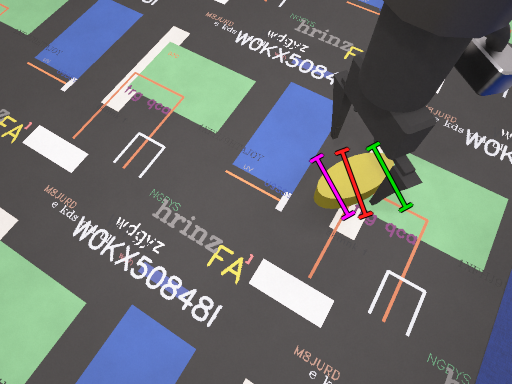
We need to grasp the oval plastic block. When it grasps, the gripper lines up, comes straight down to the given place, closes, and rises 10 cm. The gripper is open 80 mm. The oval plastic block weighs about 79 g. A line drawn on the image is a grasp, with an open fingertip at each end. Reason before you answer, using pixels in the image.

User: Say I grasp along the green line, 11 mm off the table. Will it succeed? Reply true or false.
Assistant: Open fingertips: (373, 146) and (405, 207)
Way in: clear.
The fingers overlap it by 18 mm from their tips.
They meet a corner or a slope.
That's too steep for friction to hold.
Answer: false
